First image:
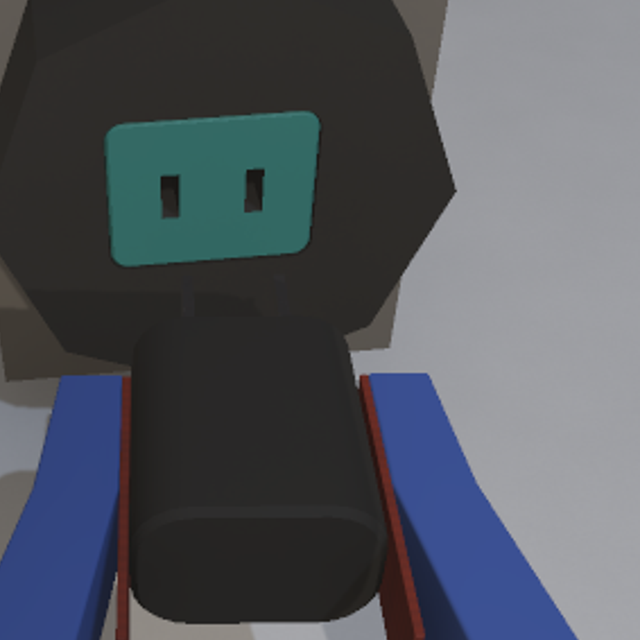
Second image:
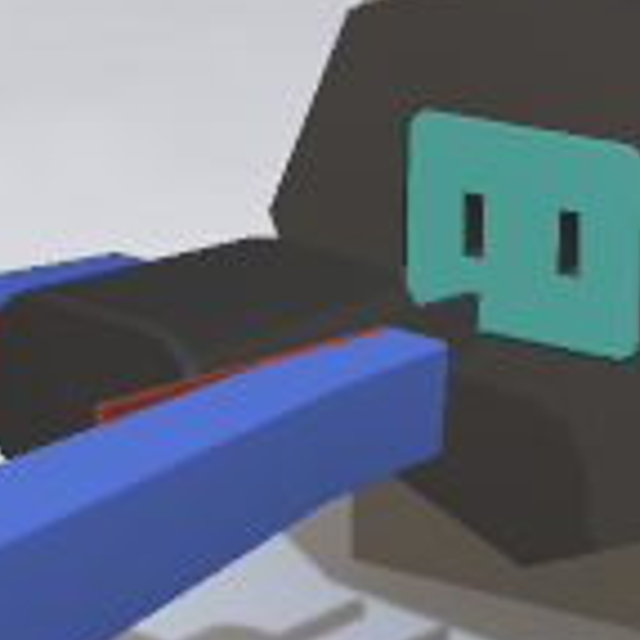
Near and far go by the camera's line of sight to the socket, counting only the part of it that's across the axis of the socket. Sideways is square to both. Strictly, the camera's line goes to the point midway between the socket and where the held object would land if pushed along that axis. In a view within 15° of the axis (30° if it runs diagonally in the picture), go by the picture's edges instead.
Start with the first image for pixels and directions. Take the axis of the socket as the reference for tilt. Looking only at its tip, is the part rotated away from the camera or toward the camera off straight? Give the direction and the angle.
Away from the camera, 5°

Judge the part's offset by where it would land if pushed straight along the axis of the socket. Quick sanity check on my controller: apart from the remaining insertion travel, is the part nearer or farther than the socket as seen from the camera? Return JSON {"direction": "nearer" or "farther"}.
{"direction": "farther"}

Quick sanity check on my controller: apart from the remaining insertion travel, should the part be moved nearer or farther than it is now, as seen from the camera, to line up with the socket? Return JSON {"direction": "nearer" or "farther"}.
{"direction": "nearer"}

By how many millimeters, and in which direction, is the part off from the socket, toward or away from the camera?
3.4 mm away from the camera

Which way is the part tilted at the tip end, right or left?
Right

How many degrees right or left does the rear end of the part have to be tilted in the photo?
5° right.

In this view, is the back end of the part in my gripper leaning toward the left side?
Yes
